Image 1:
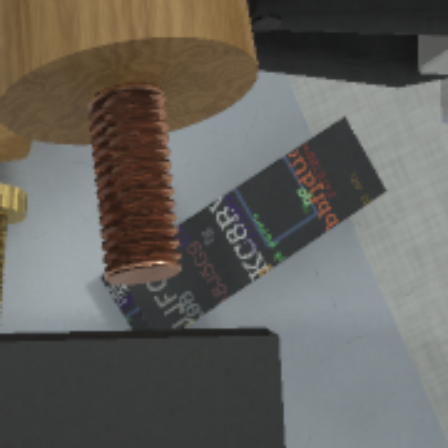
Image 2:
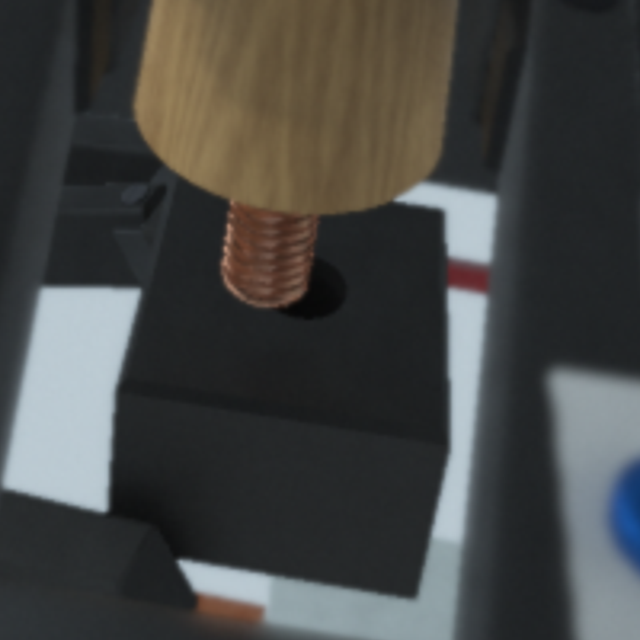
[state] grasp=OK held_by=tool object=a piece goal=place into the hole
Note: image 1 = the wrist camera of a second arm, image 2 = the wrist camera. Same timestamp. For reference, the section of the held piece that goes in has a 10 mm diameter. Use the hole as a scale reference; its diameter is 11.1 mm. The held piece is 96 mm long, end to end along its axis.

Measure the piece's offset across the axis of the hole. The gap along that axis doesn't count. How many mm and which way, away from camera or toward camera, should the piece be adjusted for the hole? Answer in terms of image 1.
1 mm away from the camera.

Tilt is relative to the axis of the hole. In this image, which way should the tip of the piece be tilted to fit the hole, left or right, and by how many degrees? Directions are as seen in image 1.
Left, 2 degrees
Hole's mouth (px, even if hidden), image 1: (64, 356)
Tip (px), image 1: (143, 276)
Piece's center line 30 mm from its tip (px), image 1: (119, 34)
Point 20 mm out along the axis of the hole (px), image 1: (53, 198)
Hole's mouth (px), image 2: (301, 285)
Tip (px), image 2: (264, 278)
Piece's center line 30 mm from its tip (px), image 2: (297, 51)
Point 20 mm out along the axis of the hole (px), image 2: (320, 153)
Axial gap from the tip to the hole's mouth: 9 mm
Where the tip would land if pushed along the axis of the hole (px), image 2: (256, 338)
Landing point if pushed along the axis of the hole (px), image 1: (147, 348)

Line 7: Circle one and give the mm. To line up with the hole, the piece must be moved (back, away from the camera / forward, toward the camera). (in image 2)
Back, away from the camera, 10 mm

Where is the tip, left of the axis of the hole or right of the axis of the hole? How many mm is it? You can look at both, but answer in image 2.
Left, 4 mm

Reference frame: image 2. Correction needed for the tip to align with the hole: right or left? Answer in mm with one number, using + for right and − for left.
4
